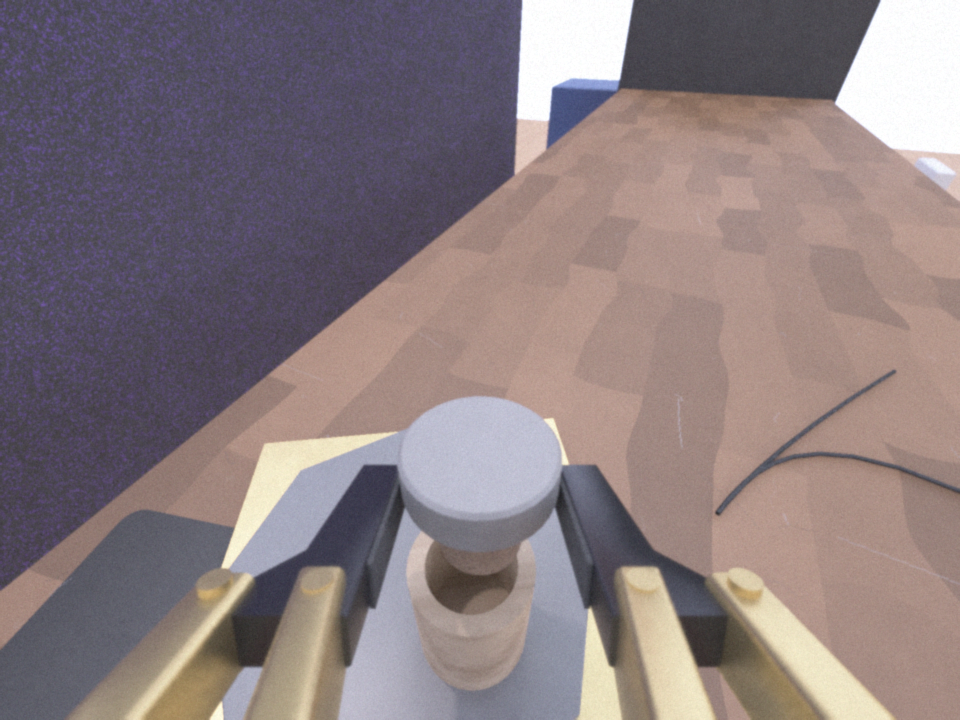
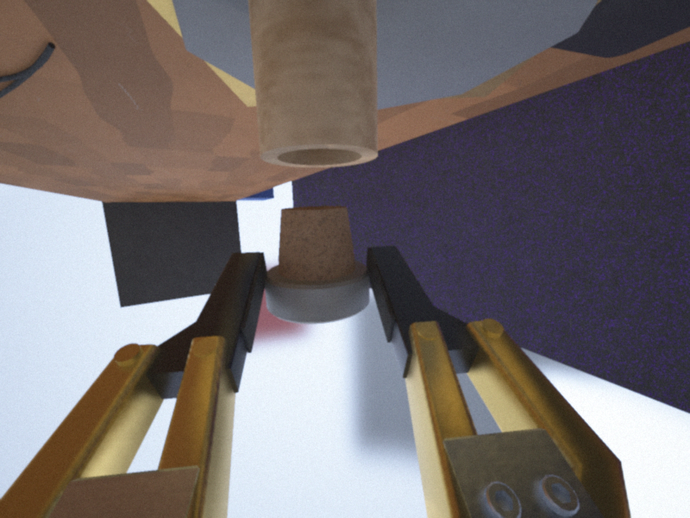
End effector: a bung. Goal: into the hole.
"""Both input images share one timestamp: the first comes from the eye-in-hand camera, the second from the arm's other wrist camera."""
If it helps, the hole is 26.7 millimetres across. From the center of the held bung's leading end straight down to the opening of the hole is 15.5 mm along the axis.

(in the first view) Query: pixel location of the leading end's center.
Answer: (480,535)

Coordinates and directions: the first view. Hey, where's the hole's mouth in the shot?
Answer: (471,564)

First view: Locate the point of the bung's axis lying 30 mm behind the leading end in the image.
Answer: (479,455)

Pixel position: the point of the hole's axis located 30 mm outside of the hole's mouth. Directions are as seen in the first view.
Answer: (469,503)

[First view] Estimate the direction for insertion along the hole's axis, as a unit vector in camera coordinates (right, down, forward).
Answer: [0.00, 0.78, 0.63]

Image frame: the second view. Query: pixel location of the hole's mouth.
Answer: (319,158)

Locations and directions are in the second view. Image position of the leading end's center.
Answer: (314,207)

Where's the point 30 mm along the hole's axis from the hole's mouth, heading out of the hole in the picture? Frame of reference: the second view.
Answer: (323,251)

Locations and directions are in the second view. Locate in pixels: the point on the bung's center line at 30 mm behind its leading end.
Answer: (318,294)

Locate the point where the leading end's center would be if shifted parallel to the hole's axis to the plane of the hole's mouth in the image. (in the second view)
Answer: (311,158)

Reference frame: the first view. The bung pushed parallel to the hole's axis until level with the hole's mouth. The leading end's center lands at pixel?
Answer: (480,563)

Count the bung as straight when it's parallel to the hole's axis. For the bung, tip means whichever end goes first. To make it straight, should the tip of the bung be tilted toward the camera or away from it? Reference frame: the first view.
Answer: The tip should be tilted 4° away from the camera.
